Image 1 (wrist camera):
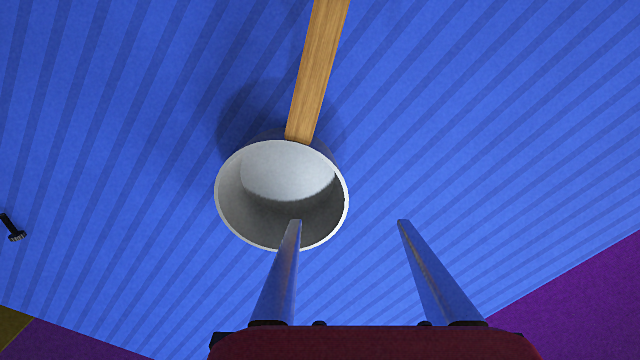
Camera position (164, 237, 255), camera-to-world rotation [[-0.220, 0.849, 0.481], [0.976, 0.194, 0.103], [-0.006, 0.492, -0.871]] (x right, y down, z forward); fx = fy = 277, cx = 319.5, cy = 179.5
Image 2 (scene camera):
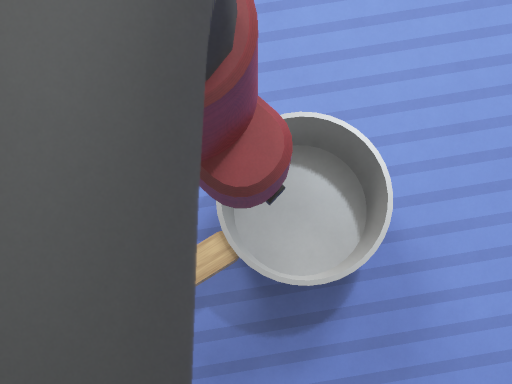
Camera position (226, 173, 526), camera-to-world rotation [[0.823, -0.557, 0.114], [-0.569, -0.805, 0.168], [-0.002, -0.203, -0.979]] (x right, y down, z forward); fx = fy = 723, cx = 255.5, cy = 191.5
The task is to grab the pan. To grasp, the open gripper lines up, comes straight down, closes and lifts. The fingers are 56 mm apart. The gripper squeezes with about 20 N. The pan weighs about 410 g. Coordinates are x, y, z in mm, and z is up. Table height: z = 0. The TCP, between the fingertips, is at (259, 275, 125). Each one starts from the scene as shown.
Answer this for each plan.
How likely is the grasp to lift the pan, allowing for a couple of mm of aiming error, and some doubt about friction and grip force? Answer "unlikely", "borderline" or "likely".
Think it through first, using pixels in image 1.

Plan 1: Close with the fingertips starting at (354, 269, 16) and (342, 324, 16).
Open fingertips: (311, 226) and (363, 226)
Their height above the table: 16 mm
Way in: a finger hits the pan at (309, 247).
Answer: unlikely

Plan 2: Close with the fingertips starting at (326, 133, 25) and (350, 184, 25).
Open fingertips: (179, 184) and (230, 213)
Their height above the table: 25 mm
Way in: a finger hits the pan at (232, 231).
Answer: unlikely
